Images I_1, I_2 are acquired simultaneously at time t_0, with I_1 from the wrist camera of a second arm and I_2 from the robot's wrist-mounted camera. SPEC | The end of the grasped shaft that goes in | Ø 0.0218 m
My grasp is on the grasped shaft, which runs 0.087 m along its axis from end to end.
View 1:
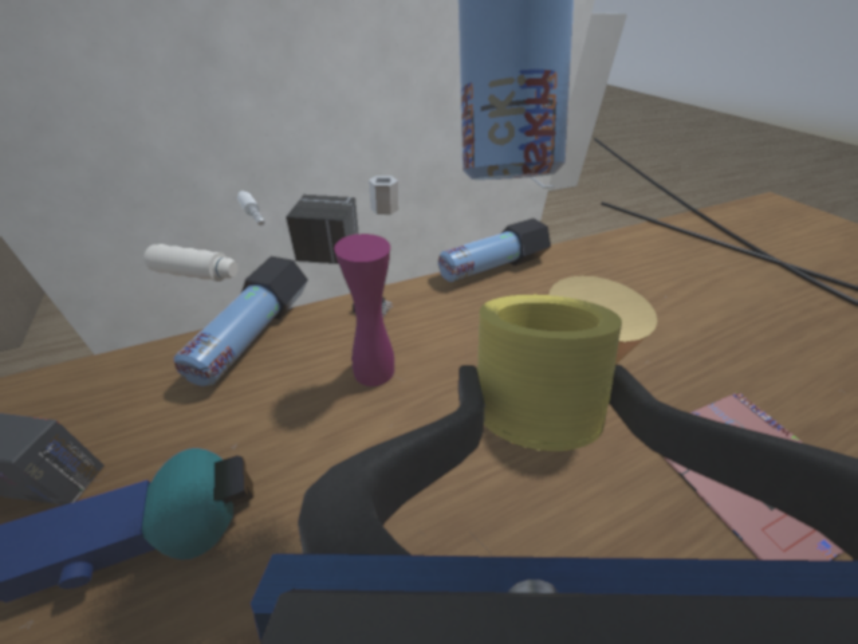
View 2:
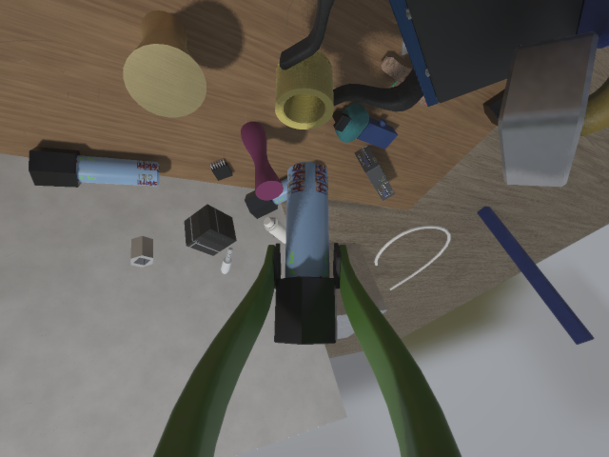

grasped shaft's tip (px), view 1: (512, 177)
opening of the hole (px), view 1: (547, 313)
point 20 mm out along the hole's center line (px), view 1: (555, 225)
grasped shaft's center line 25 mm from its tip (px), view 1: (514, 42)
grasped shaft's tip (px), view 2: (307, 169)
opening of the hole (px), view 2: (304, 110)
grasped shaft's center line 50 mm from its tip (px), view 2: (307, 261)
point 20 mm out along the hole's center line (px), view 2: (304, 142)
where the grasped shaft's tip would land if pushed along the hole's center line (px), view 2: (307, 122)
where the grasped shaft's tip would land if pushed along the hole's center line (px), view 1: (504, 308)
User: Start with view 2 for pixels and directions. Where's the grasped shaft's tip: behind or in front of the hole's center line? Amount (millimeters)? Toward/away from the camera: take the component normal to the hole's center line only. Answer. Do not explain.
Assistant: behind, 10 mm
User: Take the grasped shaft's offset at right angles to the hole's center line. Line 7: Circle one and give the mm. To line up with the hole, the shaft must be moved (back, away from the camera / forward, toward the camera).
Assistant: Forward, toward the camera, 10 mm
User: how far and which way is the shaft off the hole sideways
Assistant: 2 mm right
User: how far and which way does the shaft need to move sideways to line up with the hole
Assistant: 2 mm left
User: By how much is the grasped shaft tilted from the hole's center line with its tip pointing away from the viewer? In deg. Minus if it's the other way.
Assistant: -3
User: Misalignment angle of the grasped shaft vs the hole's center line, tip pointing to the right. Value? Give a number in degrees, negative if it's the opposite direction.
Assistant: 0
